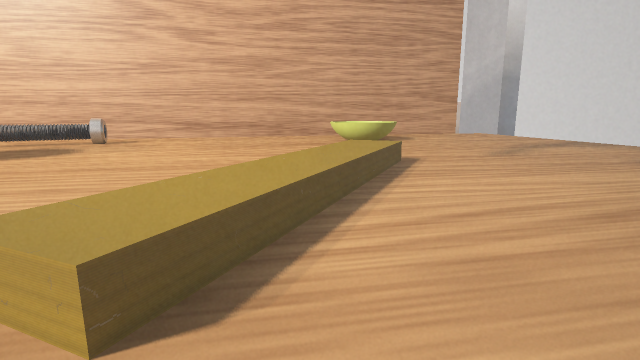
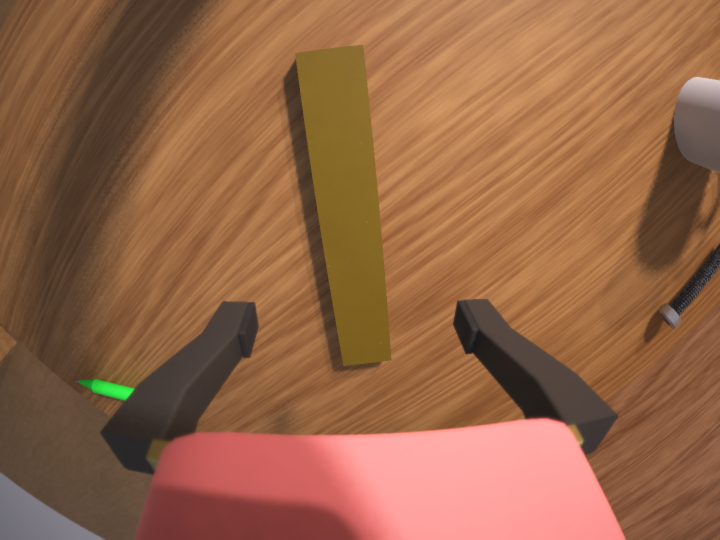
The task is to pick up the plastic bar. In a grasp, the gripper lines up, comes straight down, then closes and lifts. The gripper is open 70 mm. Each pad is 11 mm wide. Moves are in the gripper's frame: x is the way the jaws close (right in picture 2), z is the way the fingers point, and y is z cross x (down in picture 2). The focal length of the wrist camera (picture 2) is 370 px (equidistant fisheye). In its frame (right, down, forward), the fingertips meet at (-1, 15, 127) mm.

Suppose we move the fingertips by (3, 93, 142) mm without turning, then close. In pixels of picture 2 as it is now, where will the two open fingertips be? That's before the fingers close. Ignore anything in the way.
(306, 308) and (393, 308)

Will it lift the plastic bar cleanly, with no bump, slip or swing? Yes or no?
Yes
